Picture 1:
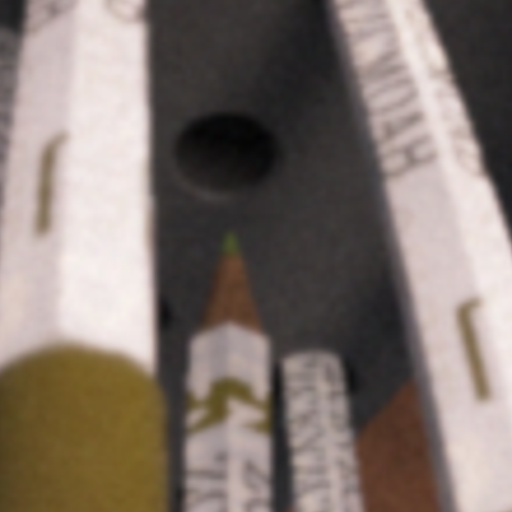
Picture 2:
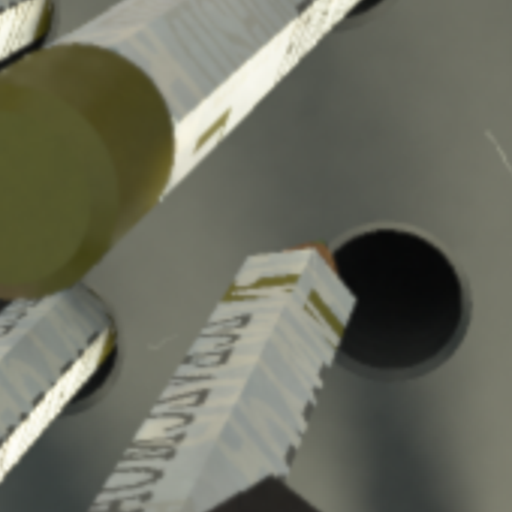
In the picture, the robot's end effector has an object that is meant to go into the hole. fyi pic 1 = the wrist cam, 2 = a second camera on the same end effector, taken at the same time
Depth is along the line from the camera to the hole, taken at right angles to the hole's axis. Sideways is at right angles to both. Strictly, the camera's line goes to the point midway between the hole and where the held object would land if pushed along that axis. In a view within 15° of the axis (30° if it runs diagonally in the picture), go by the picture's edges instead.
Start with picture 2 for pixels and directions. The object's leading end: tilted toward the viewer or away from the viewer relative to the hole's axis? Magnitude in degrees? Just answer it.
Away, 3°
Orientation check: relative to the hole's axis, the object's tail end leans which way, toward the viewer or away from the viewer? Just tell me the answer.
Toward
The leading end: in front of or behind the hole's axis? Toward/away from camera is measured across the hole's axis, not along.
In front
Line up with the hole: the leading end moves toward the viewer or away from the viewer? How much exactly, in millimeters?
Away, 3.4 mm
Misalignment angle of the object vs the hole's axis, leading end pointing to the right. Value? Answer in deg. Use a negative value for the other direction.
-2
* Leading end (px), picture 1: (229, 235)
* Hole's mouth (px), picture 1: (226, 158)
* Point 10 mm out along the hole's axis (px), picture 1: (231, 205)
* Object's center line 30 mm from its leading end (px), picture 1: (229, 407)
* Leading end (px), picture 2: (320, 245)
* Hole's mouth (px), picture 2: (387, 302)
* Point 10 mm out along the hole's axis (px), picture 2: (371, 334)
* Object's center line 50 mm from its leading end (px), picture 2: (235, 415)
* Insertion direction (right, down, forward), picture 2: [0.30, -0.29, 0.91]
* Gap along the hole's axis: 5.7 mm
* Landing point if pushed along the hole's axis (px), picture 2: (330, 229)
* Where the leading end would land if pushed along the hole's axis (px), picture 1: (227, 208)
